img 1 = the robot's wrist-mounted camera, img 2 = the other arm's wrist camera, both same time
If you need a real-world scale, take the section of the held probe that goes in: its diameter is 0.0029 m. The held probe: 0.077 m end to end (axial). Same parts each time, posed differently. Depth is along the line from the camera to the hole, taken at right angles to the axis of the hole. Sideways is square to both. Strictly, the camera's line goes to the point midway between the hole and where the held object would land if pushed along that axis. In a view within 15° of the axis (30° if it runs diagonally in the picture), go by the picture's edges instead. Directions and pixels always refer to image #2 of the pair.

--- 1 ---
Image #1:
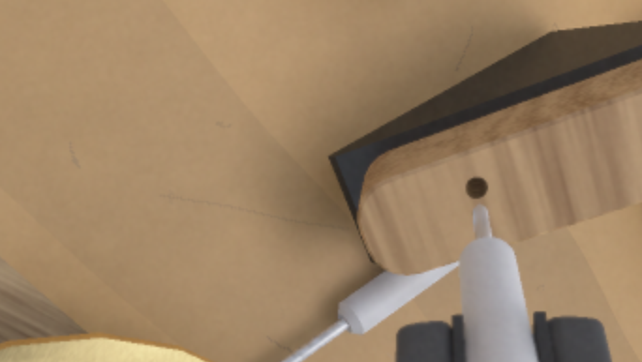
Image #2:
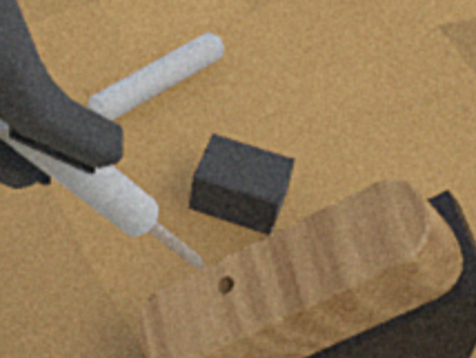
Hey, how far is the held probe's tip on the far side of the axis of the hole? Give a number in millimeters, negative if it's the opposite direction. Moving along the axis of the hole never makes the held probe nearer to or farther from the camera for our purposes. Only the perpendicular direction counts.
0.0
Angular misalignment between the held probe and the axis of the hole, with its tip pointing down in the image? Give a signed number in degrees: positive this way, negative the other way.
0.0
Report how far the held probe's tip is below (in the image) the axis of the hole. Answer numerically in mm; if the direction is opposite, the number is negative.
0.0
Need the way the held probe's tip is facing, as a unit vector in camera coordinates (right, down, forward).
[0.55, 0.47, 0.69]
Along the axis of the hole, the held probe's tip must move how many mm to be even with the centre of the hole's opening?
9.9 mm

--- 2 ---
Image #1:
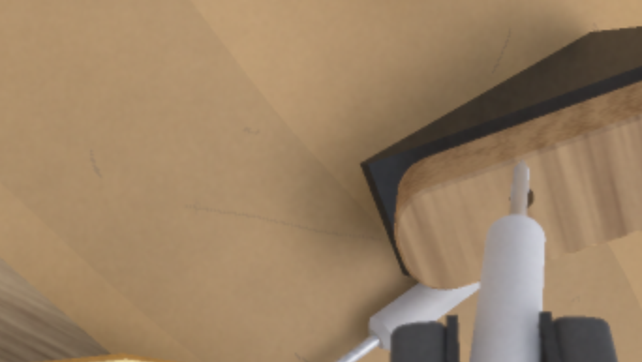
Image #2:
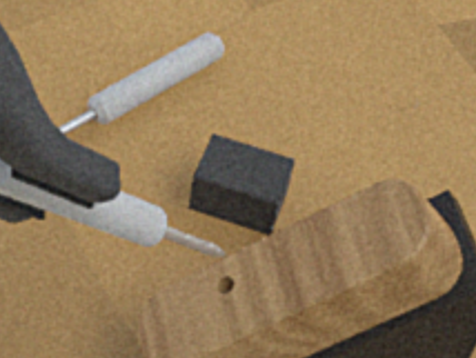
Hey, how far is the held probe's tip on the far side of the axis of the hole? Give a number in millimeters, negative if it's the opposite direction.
5.3
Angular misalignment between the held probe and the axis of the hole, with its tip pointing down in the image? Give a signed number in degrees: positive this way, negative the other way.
-11.7
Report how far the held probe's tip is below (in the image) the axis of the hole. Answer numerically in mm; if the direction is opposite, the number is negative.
-5.4
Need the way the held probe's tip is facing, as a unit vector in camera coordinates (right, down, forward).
[0.66, 0.30, 0.69]
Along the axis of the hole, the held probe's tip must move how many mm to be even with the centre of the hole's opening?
0.6 mm

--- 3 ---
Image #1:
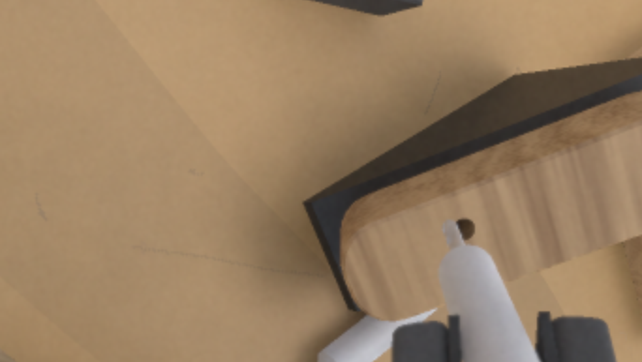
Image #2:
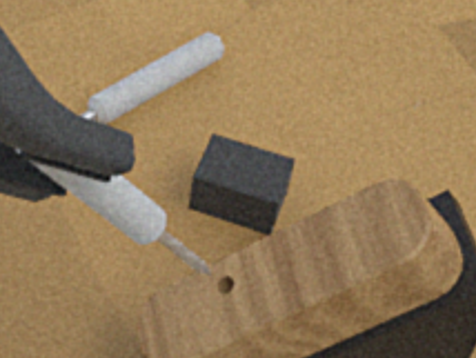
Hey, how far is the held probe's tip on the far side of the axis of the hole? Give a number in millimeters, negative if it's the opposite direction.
4.3
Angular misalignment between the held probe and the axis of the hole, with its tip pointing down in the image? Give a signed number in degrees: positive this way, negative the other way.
0.0
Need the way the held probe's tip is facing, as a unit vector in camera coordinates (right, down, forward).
[0.55, 0.47, 0.69]
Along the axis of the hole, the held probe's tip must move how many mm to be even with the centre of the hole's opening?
1.5 mm

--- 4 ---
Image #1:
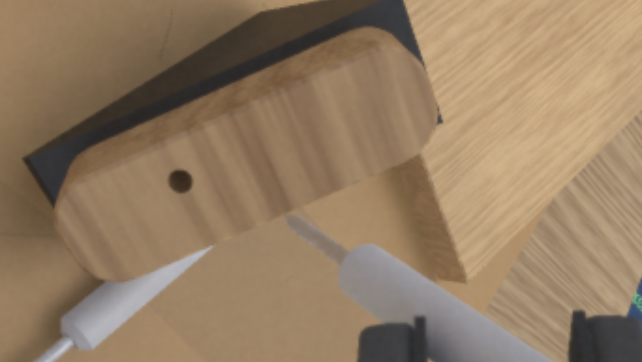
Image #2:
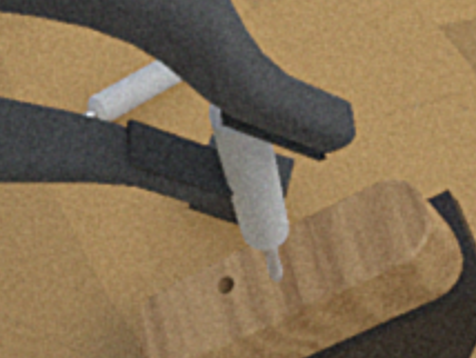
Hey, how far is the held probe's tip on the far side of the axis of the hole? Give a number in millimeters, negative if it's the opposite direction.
-17.5
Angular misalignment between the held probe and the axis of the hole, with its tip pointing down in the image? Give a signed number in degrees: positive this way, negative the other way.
12.9
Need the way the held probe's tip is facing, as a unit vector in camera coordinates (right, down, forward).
[0.21, 0.49, 0.85]
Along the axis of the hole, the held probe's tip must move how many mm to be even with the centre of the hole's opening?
8.7 mm
